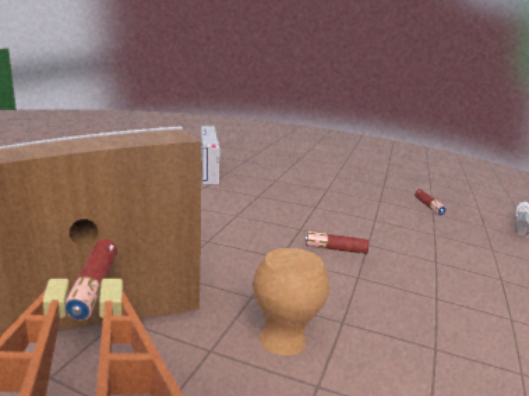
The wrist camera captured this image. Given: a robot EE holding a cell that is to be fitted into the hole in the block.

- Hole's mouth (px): [83, 232]
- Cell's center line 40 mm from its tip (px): [80, 303]
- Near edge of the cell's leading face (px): [103, 239]
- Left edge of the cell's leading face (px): [95, 249]
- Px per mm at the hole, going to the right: 2.2
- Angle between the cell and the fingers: 13.8°
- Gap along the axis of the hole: 3.2 mm
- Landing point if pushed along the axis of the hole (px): [105, 245]
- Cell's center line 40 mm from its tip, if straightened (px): [119, 295]

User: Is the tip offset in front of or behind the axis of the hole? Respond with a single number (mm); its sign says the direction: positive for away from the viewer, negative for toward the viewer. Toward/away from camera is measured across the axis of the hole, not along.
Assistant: 8.9

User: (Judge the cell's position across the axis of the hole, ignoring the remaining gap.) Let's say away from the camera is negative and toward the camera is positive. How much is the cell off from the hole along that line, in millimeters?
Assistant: -8.9 mm

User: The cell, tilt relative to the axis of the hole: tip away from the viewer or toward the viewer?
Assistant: Toward

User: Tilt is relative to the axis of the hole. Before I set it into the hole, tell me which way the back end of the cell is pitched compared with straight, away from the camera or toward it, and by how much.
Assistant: Away from the camera by 2.0°

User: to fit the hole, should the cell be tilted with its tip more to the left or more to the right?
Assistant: left

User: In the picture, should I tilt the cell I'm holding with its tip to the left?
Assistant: Yes

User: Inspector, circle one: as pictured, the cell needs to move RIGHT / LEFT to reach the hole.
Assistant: Left

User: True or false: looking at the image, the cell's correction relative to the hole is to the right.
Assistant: False
